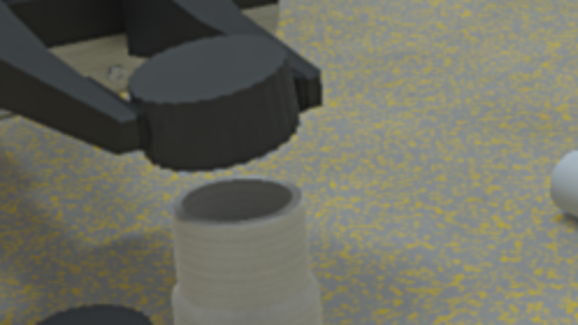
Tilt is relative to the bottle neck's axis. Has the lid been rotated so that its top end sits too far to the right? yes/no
no

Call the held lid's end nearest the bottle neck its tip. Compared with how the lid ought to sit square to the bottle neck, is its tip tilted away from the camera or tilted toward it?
Away from the camera

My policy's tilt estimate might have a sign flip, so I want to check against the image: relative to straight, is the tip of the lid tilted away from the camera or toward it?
The tip is tilted away from the camera.

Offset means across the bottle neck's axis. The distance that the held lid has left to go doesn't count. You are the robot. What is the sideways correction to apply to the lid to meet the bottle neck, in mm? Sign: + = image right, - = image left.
+2 mm

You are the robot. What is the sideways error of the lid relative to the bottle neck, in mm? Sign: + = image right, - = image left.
-2 mm
